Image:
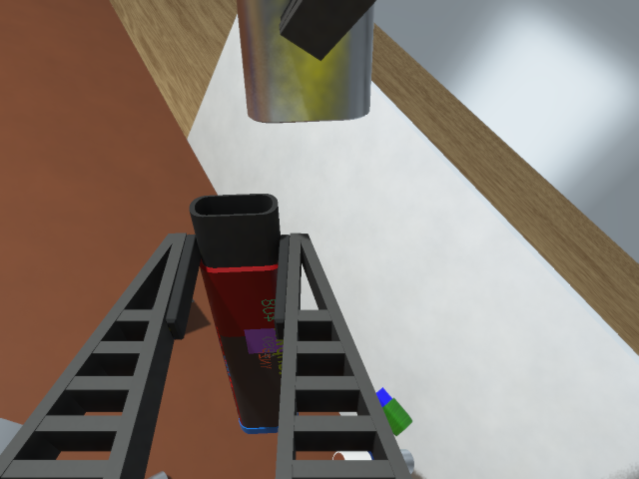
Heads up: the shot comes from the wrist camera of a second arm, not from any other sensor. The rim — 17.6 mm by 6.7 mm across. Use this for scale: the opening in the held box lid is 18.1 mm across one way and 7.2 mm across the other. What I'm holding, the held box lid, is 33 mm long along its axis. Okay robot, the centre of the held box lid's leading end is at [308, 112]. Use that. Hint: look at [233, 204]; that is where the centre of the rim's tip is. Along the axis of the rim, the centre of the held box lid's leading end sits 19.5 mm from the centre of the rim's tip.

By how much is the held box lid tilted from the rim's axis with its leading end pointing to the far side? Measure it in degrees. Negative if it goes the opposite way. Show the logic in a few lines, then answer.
If it were straight, the held box lid would be seen about 62° from end-on
It's seen about 72° from end-on
Its rear end leans 72 - 62 = 10° to the far side, so its leading end points to the near side
Final answer: -10
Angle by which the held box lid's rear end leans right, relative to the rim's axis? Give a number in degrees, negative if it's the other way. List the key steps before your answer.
Leading end at [308, 112]
10 mm back along its center line: [307, 51]
If it were straight, that would be at [307, 55]
The difference has a component of 0.8 px right
At about 6.19 px/mm, that's 0.8 / 6.19 = 0.1 mm
Its rear end leans asin(0.1 / 10) = 1° that way, so its leading end points left
Final answer: 1
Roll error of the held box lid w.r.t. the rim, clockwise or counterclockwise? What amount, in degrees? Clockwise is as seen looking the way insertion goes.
Counterclockwise, 2 degrees
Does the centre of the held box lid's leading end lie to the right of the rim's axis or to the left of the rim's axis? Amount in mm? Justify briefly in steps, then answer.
Leading end at [308, 112], rim at [233, 204]
Gap along the axis ≈ 19.5 mm
Pushed straight on, it lands at [310, 200]
Its miss has a component of 77.1 px right
Scale that way ≈ 5.0 px/mm
Offset = 77.1 / 5.0 = 15.4 mm
Final answer: Right, 15.4 mm
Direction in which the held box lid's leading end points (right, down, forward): [0.01, 0.84, 0.55]
